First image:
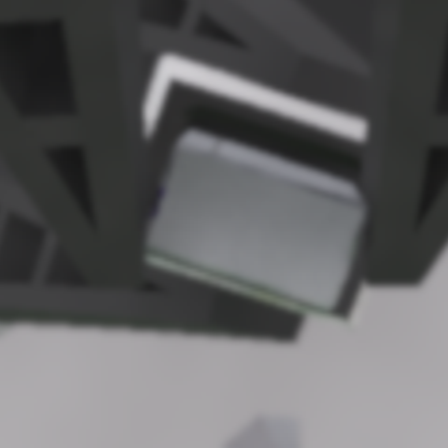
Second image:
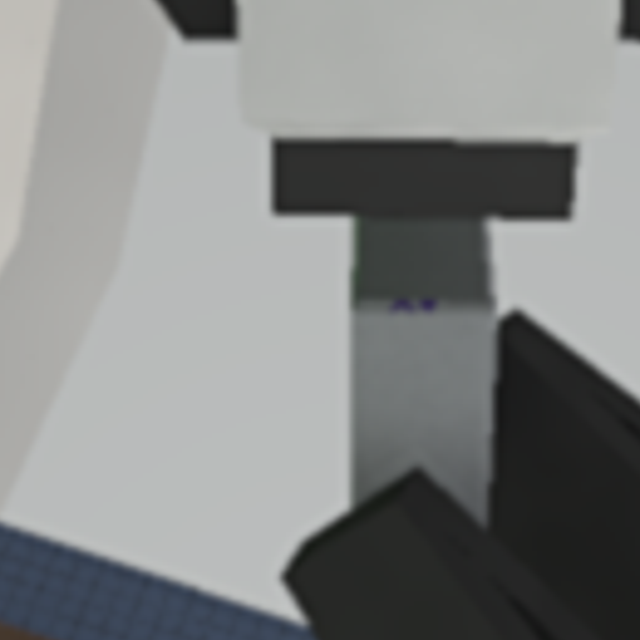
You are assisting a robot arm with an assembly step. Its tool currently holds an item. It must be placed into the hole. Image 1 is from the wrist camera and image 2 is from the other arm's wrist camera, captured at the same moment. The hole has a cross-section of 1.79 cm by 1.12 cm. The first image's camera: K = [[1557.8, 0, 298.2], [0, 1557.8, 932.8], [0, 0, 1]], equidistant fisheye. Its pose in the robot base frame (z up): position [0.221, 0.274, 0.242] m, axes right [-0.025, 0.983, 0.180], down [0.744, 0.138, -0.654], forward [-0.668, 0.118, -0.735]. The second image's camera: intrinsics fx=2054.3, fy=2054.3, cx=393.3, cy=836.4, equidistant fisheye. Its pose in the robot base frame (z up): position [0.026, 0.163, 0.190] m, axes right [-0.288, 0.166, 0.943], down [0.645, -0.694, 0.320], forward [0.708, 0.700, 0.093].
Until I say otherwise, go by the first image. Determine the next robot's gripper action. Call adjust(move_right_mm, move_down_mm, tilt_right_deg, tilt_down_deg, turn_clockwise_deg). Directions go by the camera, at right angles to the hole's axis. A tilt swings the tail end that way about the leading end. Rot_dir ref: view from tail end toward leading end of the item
adjust(0.5, 0.5, 0, 0, 0)
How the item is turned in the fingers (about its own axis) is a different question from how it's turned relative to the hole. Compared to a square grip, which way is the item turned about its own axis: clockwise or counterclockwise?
clockwise
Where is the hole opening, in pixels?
(260, 200)
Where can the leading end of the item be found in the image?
(255, 202)
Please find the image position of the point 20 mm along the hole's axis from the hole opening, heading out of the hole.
(261, 222)
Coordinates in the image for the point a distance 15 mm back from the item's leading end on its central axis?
(255, 219)
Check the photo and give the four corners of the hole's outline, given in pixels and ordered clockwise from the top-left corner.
(188, 114), (373, 177), (331, 285), (149, 225)
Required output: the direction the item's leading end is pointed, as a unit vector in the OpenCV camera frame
[-0.03, -0.53, 0.85]
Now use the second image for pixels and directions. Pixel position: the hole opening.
(420, 132)
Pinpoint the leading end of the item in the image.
(422, 243)
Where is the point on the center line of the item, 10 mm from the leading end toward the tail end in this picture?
(419, 378)
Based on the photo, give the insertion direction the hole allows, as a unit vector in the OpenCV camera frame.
[0.02, -0.71, -0.71]
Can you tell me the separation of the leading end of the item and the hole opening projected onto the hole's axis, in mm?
7.4
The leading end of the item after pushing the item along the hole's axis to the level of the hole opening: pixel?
(425, 137)
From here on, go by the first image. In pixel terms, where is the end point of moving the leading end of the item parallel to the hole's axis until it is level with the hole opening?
(255, 195)
